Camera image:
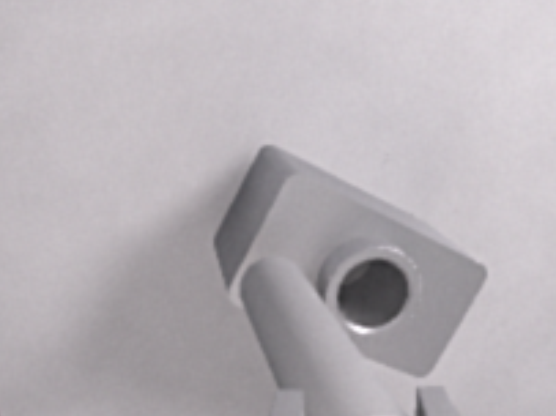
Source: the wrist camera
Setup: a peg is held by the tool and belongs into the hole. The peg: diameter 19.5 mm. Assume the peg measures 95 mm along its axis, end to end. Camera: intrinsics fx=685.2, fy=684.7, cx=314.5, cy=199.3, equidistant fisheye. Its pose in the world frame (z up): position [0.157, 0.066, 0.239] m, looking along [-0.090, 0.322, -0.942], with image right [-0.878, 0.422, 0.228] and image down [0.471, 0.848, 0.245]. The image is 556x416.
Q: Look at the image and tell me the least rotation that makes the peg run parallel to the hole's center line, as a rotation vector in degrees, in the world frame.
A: [-1, 2, 0]
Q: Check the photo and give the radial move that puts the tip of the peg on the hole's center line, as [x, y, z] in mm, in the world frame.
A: [-26.9, 22.9, 0.0]
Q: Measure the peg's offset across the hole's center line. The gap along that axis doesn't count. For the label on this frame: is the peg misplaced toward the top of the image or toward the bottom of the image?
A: Top
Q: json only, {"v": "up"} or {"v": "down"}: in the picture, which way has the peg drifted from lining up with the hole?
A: {"v": "up"}
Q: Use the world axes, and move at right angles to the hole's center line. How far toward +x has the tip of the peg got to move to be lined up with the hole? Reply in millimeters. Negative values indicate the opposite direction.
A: -26.9
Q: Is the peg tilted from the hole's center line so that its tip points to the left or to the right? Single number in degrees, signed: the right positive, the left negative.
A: -1
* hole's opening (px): x=374, y=295
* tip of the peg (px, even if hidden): x=270, y=285
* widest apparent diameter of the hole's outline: 75 px
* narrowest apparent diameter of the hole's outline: 65 px
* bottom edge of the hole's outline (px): x=373, y=329
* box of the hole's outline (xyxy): [338, 260, 409, 330]
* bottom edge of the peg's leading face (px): x=271, y=310
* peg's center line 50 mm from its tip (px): x=312, y=359
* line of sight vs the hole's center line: 29°
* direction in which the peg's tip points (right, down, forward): [-0.25, -0.22, 0.94]
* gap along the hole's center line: 6.4 mm
